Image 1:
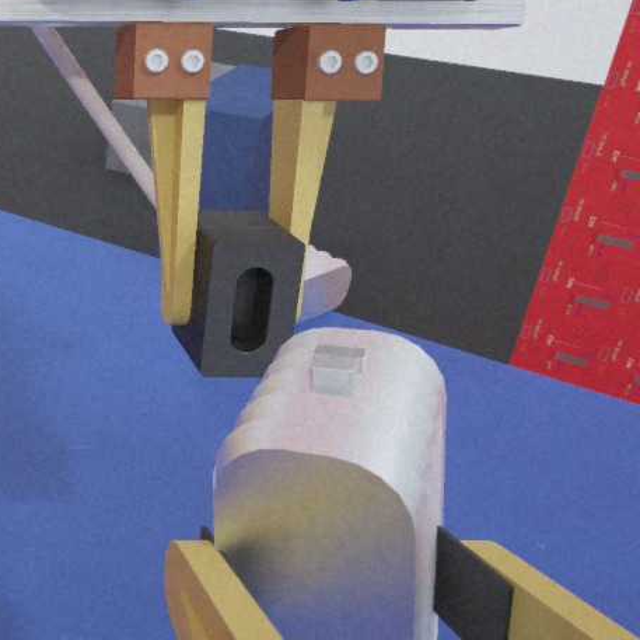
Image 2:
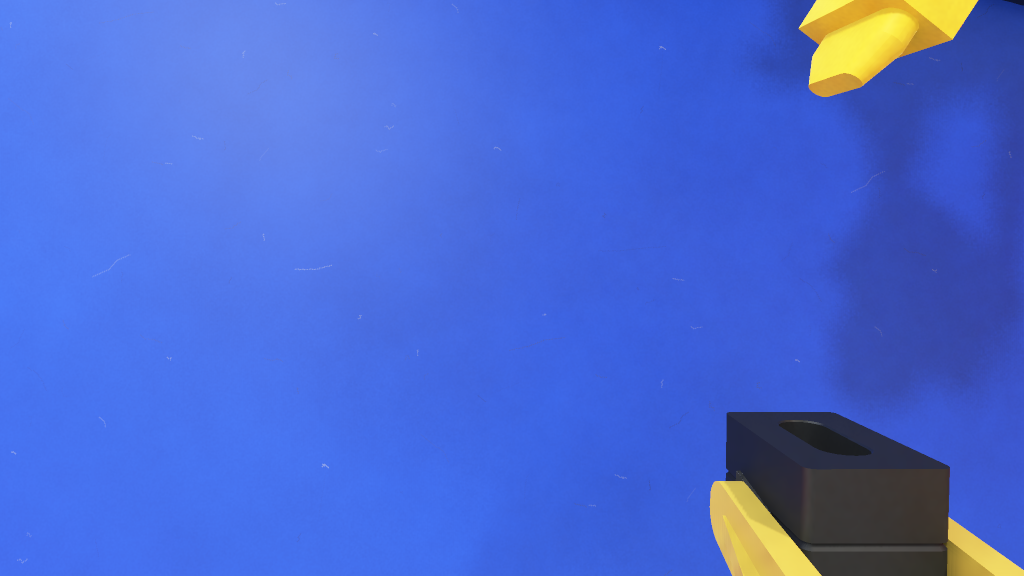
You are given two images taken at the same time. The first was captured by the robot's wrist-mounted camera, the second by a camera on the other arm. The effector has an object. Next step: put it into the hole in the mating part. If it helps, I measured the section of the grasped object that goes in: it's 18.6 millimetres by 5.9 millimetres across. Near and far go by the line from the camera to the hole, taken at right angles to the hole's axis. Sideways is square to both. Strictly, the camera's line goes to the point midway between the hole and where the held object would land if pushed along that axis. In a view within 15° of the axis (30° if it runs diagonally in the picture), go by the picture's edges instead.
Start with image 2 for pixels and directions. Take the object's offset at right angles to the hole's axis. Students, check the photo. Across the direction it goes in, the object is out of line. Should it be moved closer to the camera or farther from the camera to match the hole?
Farther
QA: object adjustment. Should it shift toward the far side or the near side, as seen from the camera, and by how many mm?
Far side, 3.3 mm
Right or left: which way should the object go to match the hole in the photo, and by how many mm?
Left, 0.8 mm
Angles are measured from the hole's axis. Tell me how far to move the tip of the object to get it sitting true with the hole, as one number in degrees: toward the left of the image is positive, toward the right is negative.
-29°
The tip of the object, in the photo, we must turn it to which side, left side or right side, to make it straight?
right
